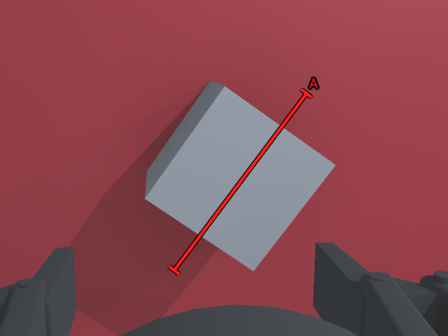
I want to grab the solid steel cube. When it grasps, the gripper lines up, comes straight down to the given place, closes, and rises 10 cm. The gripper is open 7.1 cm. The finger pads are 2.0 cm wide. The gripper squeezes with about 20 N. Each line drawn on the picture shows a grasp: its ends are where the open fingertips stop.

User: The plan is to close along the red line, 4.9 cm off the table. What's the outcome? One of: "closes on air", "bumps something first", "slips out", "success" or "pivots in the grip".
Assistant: closes on air
